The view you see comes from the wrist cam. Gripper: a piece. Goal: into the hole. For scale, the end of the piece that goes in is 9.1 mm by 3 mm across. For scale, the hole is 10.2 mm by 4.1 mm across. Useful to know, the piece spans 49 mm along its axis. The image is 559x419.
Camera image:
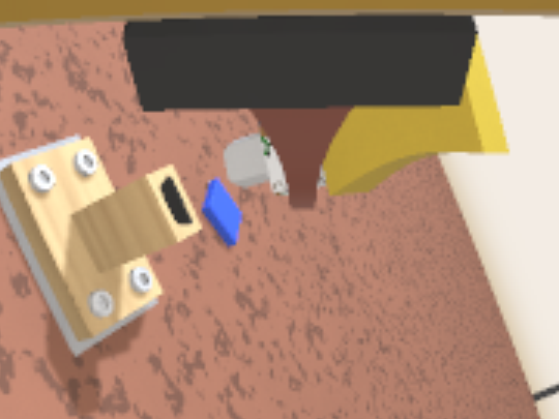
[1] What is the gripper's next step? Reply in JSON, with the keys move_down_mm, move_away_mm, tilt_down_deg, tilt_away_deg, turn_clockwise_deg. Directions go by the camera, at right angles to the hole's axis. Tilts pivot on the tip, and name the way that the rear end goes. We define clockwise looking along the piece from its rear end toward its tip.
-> {"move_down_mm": 1.9, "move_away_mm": -0.4, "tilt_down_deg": -6, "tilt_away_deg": 0, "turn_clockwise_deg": -15}
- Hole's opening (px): (175, 202)
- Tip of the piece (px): (229, 166)
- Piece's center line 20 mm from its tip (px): (320, 137)
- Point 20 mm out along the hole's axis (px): (249, 168)
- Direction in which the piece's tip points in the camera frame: [-0.82, 0.26, 0.51]
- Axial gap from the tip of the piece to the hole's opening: 15.9 mm
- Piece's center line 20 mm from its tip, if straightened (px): (315, 125)
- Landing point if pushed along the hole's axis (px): (172, 193)
